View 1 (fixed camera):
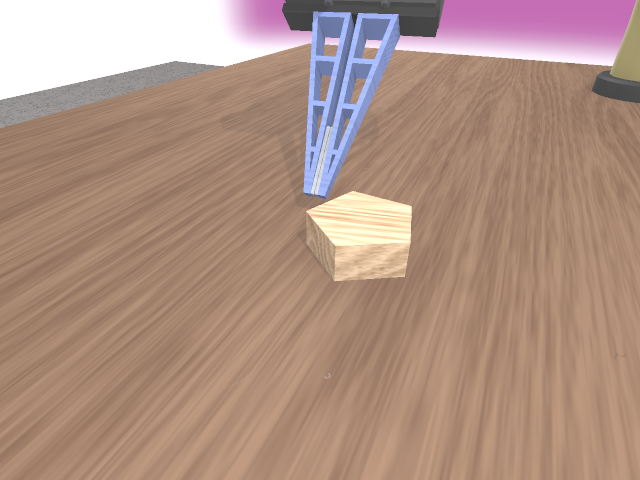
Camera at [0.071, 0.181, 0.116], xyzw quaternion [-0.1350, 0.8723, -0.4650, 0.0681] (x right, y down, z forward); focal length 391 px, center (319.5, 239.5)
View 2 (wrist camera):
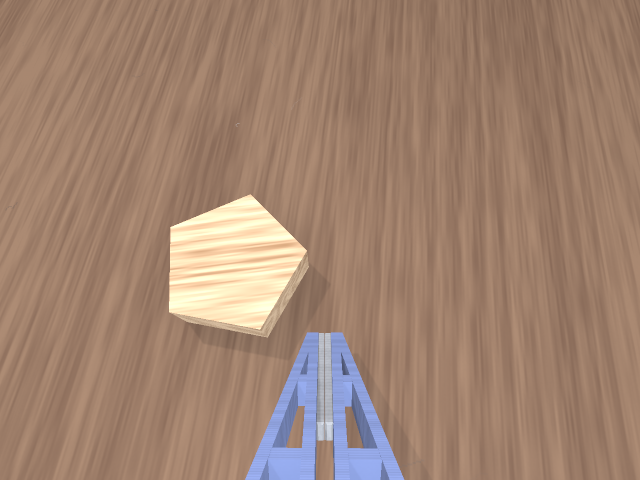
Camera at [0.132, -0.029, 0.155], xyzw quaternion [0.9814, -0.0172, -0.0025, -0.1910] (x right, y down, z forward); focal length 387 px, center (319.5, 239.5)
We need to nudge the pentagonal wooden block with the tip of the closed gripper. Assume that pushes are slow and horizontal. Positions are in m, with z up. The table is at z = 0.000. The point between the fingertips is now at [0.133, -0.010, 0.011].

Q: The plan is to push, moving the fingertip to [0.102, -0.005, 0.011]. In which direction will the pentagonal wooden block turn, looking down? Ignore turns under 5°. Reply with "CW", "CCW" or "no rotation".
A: CW
